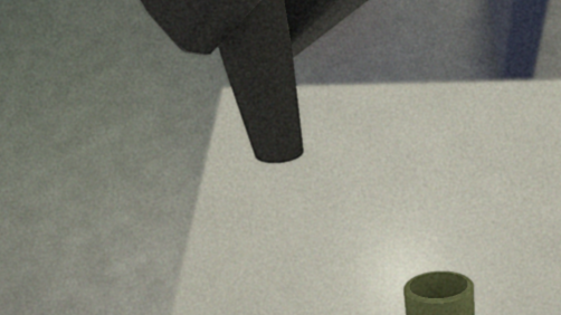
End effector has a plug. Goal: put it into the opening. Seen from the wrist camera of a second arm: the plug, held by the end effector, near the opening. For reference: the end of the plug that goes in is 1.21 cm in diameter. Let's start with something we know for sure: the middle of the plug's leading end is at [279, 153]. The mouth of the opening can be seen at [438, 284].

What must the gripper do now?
Swing the plug's back end 14° away from the viewer, pivoting on its leading end. Move the plug 29.3 mm to the right and 12.1 mm toward the viewer. Then slide it straight in.
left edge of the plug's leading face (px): [254, 154]
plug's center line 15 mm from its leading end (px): [262, 75]
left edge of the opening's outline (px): [409, 288]
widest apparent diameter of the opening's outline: 58 px
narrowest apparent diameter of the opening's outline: 26 px
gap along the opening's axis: 28.2 mm
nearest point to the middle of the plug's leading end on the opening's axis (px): [431, 153]
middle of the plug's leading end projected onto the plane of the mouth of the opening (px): [304, 278]
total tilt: 14°
